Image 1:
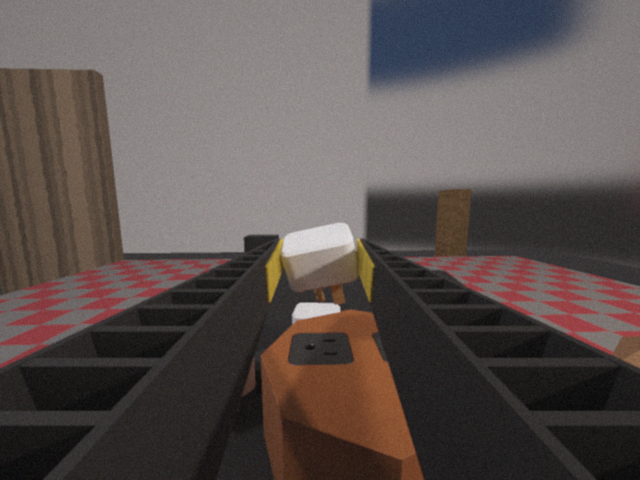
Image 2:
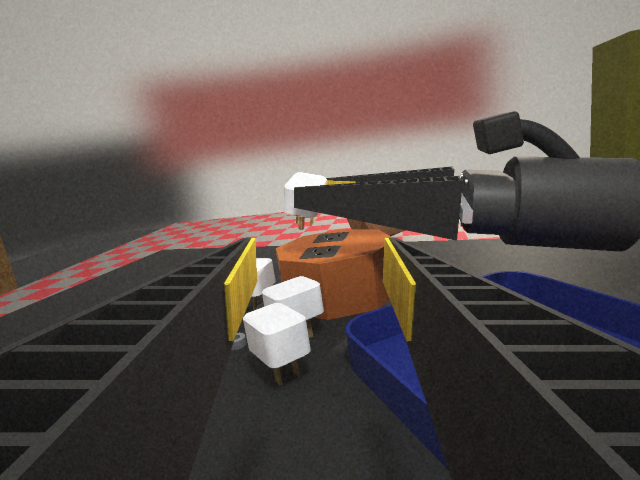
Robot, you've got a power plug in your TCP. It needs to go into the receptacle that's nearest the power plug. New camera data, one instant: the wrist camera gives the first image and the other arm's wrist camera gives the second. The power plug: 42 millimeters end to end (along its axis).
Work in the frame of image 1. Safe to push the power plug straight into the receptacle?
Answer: No. Tilt the power plug's tail end 12° to the right and 17° further from the camera, pivoting on its leading end. Shift the power plug 6 mm to the left and 14 mm nearer to the camera. Then guide it straight in.
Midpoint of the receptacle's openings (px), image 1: [320, 346]
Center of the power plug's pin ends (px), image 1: [330, 298]
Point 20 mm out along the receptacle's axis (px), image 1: [320, 312]
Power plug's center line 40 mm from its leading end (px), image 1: [316, 239]
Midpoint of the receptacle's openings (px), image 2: [320, 252]
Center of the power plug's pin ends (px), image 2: [303, 226]
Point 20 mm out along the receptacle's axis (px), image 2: [317, 229]
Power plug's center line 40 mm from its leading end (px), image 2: [306, 183]
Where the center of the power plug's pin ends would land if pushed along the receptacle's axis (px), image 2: [306, 250]
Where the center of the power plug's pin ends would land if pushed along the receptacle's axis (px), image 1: [330, 333]
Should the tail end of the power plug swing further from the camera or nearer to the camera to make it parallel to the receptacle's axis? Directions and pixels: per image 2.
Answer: Further
